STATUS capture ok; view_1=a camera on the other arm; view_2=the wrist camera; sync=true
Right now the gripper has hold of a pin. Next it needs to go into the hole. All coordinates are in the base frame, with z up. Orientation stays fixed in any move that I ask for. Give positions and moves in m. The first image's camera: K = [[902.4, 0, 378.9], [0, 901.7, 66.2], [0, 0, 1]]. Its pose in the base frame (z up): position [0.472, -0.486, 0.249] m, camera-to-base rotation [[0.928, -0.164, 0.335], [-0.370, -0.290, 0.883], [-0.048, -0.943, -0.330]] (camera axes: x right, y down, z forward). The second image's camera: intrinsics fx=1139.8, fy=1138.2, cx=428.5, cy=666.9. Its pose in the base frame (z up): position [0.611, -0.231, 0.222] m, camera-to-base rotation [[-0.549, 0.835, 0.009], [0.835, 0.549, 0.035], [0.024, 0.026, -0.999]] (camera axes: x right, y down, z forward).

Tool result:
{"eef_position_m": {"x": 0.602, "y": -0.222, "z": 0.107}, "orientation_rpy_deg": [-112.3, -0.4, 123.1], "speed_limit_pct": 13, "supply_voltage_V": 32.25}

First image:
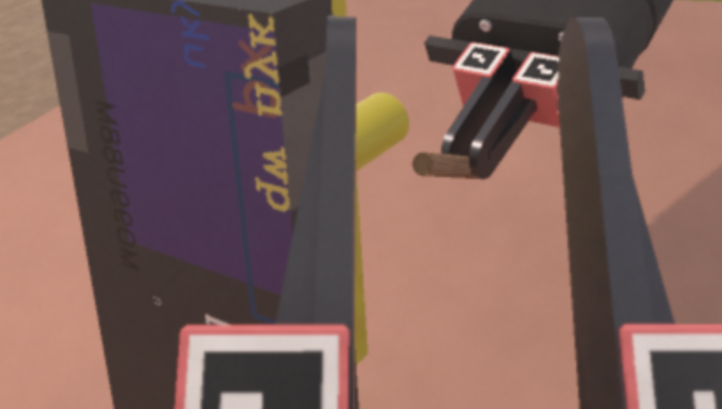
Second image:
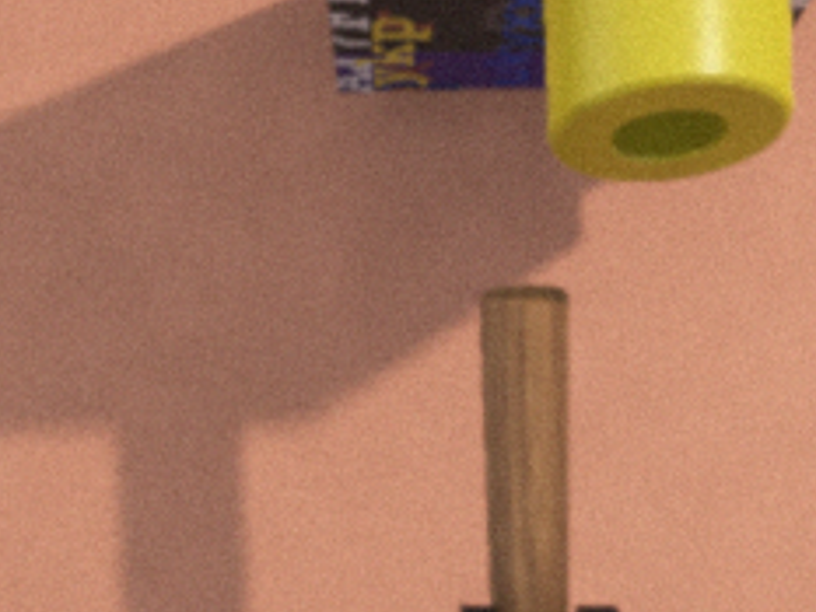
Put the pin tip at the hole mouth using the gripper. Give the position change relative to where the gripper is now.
{"x": -0.010, "y": 0.004, "z": 0.017}
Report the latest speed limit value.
13%
